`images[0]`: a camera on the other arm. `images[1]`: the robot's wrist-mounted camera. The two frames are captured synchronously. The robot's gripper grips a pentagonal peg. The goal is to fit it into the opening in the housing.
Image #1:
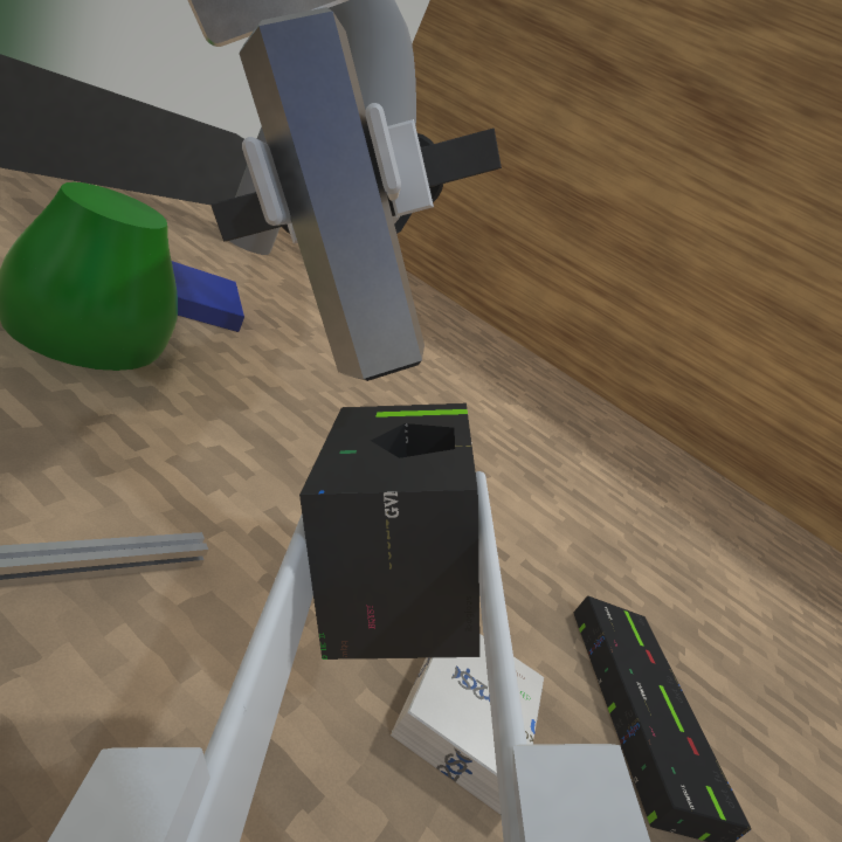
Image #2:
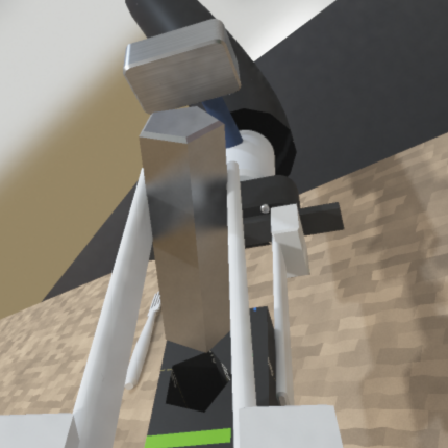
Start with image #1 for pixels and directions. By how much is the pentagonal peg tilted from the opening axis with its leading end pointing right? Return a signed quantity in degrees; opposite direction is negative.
11
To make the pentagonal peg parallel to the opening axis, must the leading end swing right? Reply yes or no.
No
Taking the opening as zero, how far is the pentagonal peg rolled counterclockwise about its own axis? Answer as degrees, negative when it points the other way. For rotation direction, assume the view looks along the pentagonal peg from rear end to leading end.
-1
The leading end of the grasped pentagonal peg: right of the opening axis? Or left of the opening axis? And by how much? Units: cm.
Left, 0.68 cm
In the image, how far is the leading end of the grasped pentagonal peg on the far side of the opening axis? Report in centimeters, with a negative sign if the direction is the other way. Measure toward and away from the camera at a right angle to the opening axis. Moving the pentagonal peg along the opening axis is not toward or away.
-0.20
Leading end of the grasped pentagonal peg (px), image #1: (386, 365)
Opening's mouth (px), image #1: (416, 439)
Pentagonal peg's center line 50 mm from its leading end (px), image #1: (327, 154)
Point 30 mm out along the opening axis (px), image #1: (410, 328)
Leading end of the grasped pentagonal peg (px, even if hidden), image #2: (199, 325)
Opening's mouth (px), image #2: (197, 380)
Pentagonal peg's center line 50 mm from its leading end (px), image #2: (187, 196)
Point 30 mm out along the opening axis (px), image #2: (172, 314)
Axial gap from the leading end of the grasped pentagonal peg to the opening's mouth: 2.14 cm
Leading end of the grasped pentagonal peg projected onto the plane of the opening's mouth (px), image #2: (216, 371)
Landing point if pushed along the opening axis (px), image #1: (391, 443)
